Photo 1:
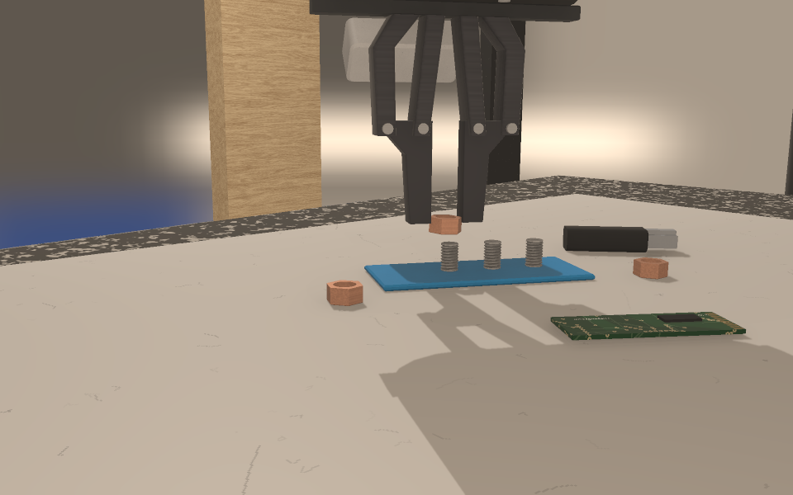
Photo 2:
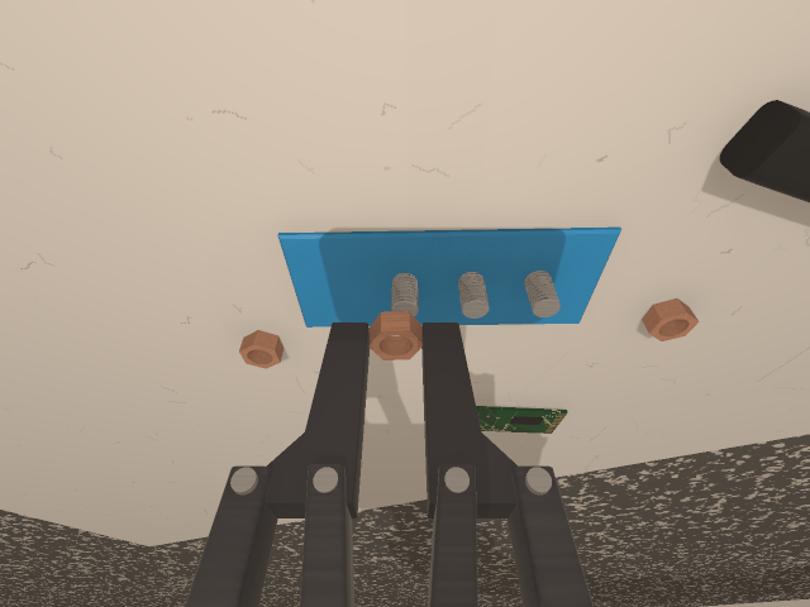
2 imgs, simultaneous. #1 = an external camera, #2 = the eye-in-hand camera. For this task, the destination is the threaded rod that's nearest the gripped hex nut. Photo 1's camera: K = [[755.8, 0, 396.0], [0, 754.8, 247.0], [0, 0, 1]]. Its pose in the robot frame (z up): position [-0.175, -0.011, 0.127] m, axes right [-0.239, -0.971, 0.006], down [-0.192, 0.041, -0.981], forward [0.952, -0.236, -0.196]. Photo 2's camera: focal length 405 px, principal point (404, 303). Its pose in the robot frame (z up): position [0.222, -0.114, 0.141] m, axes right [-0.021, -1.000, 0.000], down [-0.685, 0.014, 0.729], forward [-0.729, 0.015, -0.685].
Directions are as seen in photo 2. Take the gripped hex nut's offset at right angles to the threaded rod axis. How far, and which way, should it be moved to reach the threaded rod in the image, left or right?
2.5 mm right
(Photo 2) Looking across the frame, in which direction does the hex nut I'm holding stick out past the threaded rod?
To the left.
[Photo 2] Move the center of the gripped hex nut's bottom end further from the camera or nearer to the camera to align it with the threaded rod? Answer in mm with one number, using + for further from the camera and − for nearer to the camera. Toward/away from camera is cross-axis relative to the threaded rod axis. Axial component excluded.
-0.7
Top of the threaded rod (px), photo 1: (449, 243)
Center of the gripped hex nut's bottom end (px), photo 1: (445, 232)
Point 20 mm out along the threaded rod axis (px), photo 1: (450, 197)
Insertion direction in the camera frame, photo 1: [-0.01, 0.98, 0.20]
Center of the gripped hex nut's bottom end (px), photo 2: (395, 326)
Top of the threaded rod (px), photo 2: (404, 311)
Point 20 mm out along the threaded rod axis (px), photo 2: (404, 370)
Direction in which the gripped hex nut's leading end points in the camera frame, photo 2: [-0.03, -0.73, 0.69]
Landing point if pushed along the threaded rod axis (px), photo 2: (396, 312)
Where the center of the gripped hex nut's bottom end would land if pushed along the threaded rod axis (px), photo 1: (444, 243)
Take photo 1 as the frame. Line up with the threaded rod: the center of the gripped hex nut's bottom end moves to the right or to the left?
Right
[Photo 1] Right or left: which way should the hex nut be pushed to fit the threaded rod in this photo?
It should be pushed to the right.
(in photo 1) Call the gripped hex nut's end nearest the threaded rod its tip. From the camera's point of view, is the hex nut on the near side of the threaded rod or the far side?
The near side.
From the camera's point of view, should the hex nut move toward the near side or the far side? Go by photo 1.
Toward the far side.
